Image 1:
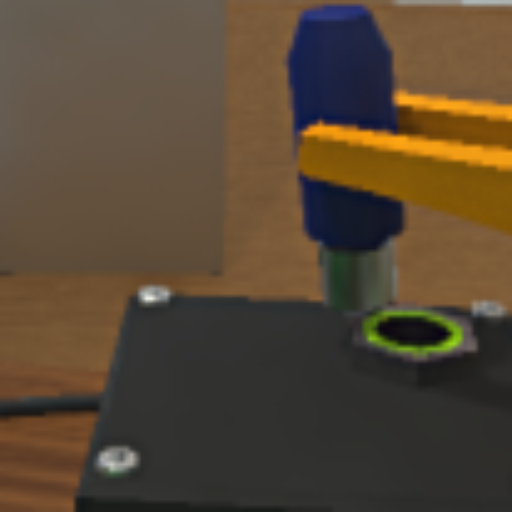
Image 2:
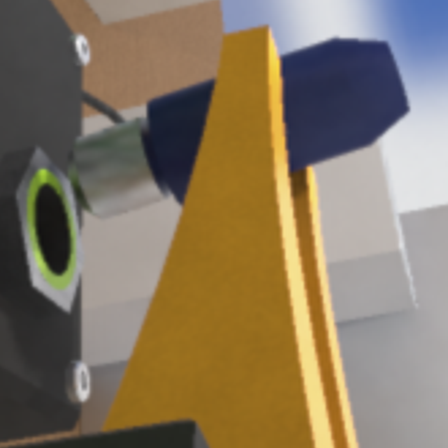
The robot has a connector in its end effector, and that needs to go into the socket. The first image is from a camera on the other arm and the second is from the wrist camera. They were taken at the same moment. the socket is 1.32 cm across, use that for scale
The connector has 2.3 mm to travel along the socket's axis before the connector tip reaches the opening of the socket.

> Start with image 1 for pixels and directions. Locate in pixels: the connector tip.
(360,306)

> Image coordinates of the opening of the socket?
(412,331)

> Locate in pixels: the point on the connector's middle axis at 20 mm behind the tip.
(352,193)

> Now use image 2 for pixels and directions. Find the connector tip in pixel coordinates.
(79,182)

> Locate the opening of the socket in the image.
(53,229)

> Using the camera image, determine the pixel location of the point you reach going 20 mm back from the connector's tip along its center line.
(205,140)

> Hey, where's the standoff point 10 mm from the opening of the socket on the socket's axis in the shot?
(120,215)

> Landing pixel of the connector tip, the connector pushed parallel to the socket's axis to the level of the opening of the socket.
(65,185)

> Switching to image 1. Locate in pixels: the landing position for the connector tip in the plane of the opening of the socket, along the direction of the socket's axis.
(359,319)

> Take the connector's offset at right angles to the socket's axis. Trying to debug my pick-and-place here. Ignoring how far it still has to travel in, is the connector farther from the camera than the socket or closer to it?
Farther

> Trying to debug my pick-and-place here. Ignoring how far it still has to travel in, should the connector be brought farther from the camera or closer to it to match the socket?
Closer

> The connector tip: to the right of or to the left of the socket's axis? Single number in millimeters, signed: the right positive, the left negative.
-9.1

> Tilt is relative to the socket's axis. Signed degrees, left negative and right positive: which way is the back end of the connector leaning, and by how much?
-7°

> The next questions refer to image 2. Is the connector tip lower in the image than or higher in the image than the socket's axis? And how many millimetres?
5.8 mm higher

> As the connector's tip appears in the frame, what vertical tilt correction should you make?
Tip tilted up
